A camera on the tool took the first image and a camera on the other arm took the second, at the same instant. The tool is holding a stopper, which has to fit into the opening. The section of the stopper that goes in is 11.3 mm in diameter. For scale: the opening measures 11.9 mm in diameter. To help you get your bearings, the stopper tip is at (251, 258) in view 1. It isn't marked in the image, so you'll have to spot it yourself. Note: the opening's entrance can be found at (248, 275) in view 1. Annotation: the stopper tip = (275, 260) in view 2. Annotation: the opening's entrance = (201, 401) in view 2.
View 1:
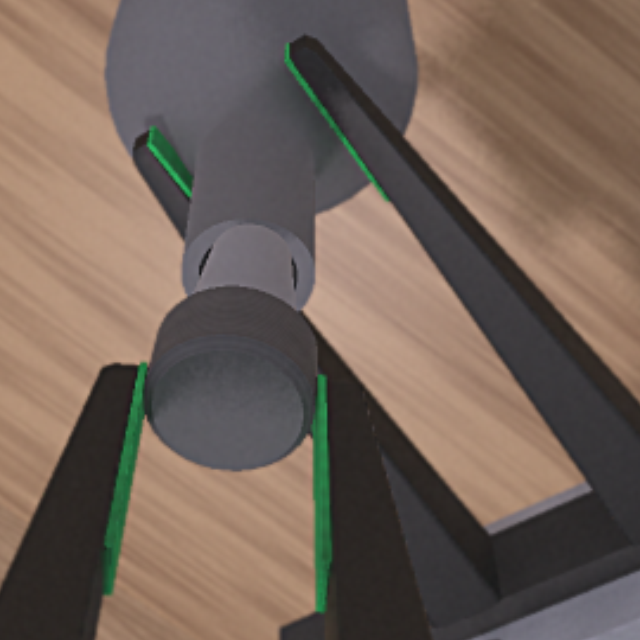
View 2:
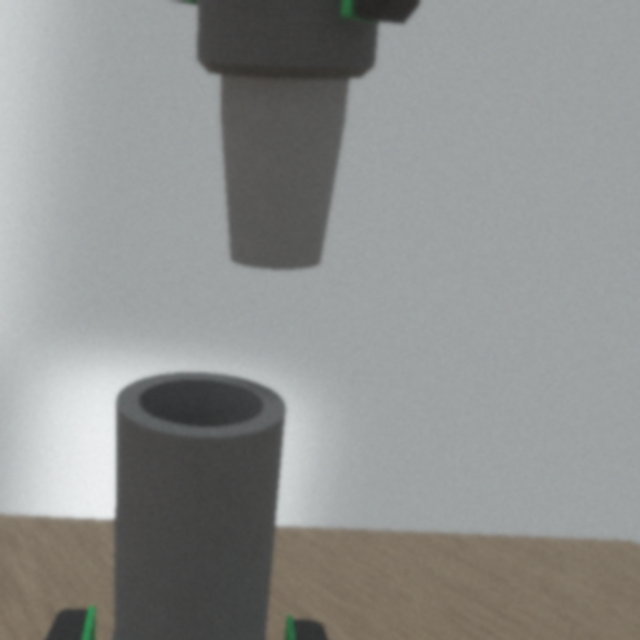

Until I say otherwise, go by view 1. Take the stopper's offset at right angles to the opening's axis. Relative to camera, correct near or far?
Far
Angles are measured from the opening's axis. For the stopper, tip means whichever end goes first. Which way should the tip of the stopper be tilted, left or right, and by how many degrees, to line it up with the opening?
Left, 3 degrees
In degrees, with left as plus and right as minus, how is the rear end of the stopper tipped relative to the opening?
+3°
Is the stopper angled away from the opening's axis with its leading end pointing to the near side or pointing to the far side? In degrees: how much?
1° to the far side
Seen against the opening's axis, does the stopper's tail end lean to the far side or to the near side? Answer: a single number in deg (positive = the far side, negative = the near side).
-1
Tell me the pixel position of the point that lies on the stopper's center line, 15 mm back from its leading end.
(238, 340)
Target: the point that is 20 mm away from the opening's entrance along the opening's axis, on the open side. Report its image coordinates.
(241, 381)
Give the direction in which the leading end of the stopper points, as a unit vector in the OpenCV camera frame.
[0.08, -0.53, 0.84]
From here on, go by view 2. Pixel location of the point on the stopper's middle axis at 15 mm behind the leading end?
(284, 91)
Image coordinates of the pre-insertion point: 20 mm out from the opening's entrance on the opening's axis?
(211, 183)
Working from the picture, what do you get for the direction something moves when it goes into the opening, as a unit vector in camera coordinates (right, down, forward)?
[-0.05, 0.88, 0.47]
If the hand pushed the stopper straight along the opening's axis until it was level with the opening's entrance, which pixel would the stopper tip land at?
(266, 375)
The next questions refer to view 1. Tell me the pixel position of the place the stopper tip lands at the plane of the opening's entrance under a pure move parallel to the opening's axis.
(254, 202)
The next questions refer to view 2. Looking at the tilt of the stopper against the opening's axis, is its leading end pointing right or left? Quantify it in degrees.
1° right
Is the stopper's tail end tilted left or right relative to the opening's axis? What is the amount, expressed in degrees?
1° left
